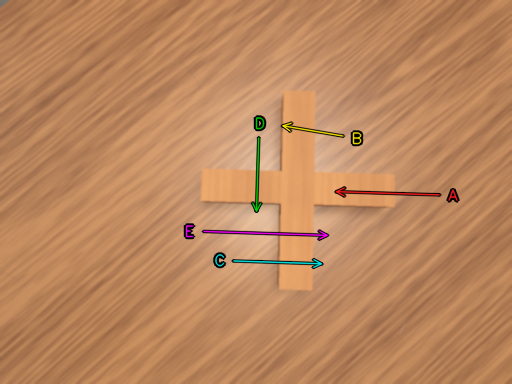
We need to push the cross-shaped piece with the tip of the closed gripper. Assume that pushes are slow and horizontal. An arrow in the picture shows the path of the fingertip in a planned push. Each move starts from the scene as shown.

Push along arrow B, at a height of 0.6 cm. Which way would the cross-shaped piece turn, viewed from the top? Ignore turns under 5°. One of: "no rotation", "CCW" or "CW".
CCW

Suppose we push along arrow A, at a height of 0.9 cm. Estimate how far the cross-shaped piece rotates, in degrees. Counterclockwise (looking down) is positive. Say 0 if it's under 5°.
0
